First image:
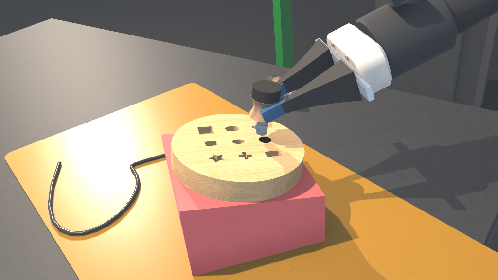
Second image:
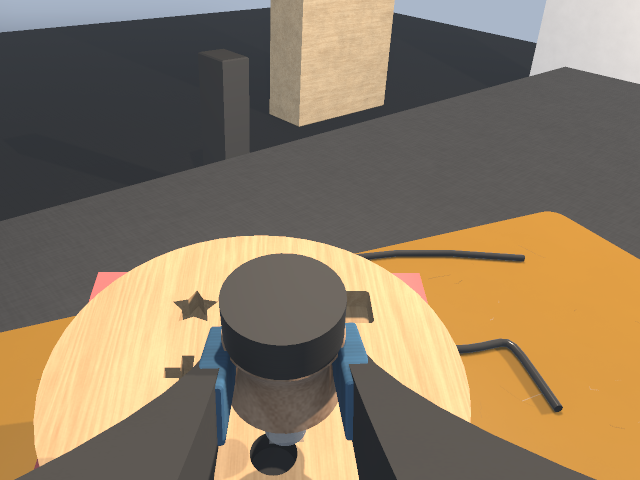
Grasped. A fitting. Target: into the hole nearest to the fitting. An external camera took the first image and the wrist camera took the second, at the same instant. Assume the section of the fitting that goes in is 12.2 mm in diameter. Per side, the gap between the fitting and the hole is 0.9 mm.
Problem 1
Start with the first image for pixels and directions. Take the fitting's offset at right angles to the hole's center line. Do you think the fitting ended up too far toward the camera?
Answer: No

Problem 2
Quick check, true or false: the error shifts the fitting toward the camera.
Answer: False

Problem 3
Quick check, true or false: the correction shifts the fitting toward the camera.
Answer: True

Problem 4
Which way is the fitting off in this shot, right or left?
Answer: It's off to the left.

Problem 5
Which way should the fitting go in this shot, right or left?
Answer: It should go right.

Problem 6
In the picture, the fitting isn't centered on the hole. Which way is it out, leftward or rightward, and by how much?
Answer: Leftward, 5 mm

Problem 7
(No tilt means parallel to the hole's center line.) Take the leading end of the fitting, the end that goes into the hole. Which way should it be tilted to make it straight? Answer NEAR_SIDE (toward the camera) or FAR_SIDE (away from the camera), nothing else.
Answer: NEAR_SIDE
